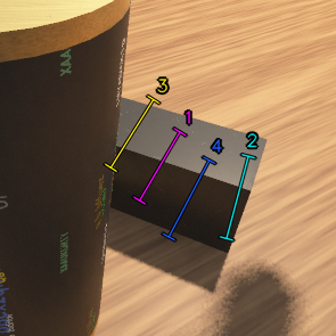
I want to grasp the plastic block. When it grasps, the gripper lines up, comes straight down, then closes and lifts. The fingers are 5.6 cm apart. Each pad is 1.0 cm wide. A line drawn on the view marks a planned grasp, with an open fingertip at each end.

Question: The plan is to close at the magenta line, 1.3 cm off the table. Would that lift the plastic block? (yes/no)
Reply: yes
